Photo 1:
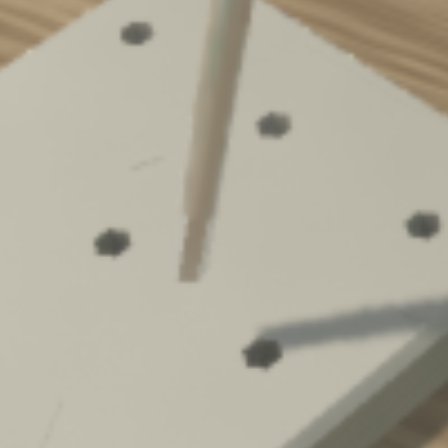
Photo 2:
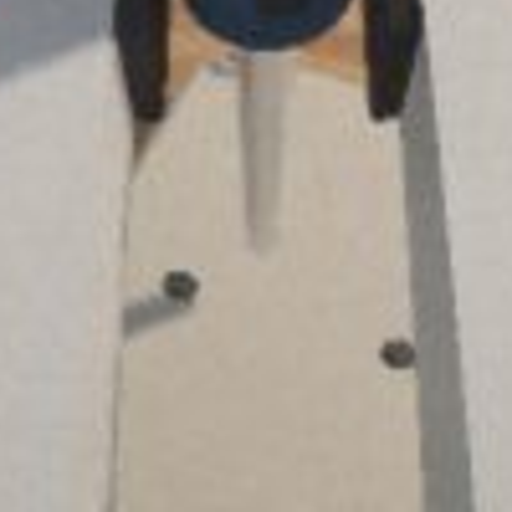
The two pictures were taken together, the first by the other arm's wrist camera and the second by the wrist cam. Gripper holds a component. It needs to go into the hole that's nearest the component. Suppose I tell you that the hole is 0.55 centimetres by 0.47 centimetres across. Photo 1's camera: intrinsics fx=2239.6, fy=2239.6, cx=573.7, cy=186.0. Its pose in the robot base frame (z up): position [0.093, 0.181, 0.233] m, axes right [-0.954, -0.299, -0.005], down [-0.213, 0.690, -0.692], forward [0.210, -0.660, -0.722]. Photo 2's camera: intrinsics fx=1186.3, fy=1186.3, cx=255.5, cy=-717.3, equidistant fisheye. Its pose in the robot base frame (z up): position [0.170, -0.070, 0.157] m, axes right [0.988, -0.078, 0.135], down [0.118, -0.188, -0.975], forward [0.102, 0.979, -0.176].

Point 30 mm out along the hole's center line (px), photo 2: [206, 159]
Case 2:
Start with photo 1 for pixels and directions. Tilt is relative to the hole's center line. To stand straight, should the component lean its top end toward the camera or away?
toward
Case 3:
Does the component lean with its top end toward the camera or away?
away
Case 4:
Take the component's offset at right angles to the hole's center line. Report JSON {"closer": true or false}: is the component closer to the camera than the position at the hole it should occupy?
{"closer": false}
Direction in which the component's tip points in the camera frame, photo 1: [-0.23, 0.82, 0.53]
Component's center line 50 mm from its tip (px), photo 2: [265, 92]
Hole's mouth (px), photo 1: [262, 353]
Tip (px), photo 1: [186, 273]
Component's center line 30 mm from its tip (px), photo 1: [220, 70]
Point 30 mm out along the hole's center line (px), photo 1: [235, 192]
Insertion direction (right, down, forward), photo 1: [0.00, 0.69, 0.72]
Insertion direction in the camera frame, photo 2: [-0.13, 0.98, 0.18]
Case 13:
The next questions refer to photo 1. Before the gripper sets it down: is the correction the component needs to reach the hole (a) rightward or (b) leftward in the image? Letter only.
a
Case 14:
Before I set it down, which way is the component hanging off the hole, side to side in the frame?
Left
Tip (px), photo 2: [262, 239]
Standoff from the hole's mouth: 12.5 mm
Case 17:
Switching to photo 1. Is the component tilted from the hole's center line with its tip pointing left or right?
Left
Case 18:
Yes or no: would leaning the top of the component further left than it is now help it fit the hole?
yes
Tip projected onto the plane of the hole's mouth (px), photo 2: [249, 286]
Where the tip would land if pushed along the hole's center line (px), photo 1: [198, 337]
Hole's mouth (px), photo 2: [180, 285]
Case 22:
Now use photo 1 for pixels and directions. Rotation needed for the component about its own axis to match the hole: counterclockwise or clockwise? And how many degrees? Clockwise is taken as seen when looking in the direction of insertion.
Hard to tell from this view: somewhere between 40.0° clockwise and 4.0° clockwise. I'd look again from closer, or from another side.
